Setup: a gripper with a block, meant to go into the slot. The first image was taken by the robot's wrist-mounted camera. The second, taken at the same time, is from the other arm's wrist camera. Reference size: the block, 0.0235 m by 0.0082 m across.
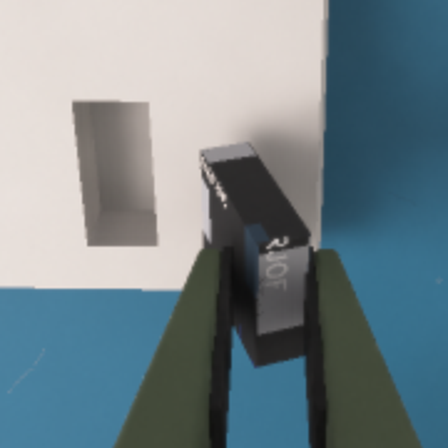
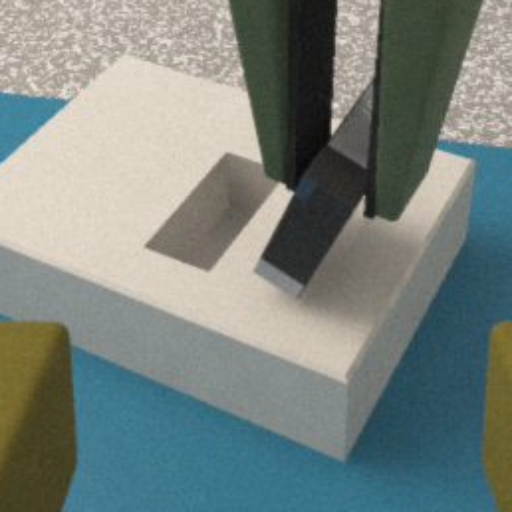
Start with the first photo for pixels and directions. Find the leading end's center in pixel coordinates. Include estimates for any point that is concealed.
[224, 204]

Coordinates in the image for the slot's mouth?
[116, 177]

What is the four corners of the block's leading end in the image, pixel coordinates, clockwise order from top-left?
[199, 148], [247, 140], [247, 255], [203, 264]

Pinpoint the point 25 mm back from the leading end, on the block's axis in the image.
[275, 292]

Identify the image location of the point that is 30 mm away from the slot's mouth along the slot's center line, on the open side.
[81, 271]

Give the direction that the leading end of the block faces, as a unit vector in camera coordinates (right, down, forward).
[-0.34, -0.52, 0.78]

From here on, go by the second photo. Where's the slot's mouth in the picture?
[218, 208]

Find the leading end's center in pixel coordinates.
[308, 236]

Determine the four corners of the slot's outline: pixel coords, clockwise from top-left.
[226, 151], [288, 172], [209, 272], [143, 247]

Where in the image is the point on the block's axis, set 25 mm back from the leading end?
[358, 149]

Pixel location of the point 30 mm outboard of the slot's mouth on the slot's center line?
[209, 66]

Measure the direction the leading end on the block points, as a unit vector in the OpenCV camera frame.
[-0.27, 0.57, 0.78]

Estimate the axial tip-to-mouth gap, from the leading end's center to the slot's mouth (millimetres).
4.1 mm

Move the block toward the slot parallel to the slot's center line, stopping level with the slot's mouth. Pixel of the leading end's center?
[308, 253]

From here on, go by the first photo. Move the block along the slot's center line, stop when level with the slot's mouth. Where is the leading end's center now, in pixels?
[226, 193]

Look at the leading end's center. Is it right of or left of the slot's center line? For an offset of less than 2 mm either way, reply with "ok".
Right

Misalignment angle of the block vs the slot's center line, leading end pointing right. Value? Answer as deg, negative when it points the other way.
-22

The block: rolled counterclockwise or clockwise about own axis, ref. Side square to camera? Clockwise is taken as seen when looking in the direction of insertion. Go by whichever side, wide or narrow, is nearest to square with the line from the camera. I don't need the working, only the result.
Clockwise

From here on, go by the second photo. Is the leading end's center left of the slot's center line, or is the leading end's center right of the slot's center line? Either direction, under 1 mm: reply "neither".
Right

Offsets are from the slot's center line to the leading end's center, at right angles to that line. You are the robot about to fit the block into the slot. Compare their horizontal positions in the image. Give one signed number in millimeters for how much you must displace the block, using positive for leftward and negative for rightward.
+15.0 mm
